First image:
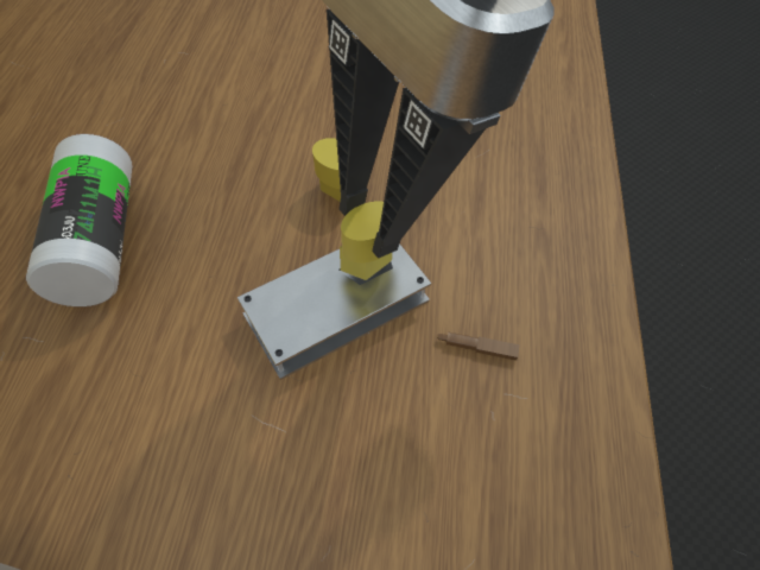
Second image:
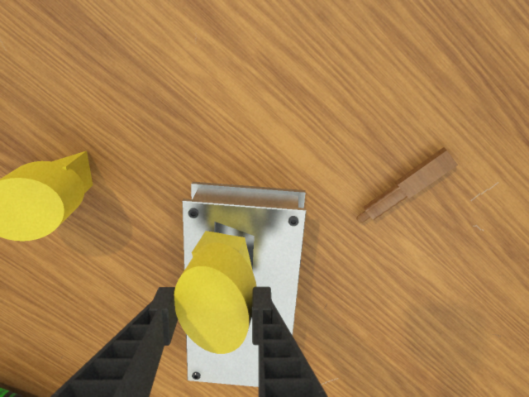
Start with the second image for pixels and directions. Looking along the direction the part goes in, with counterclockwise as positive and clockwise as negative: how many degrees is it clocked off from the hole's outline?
15.2°
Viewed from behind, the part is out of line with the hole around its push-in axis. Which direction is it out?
Counterclockwise
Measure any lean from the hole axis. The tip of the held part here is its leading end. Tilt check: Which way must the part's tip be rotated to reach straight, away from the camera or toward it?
The tip must be rotated 3.5° toward the camera.
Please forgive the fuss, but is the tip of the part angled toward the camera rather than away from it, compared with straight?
No
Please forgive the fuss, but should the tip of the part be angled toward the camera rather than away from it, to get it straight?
Yes
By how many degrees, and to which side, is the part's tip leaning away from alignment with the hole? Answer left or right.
5.8 degrees, right
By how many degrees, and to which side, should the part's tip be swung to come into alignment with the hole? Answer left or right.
5.8 degrees, left
